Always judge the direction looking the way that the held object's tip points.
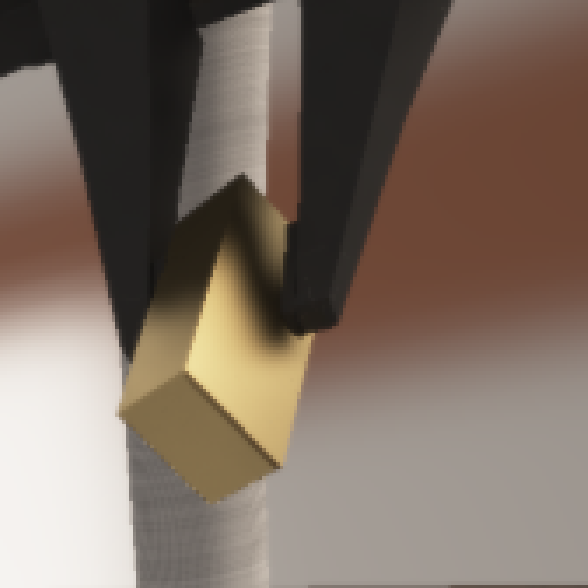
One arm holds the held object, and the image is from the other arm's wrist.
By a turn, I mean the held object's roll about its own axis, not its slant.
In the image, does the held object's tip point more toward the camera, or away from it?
Toward
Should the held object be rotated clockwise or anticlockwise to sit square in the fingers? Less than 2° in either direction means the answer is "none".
Anticlockwise
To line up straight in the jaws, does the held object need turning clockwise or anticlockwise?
Anticlockwise
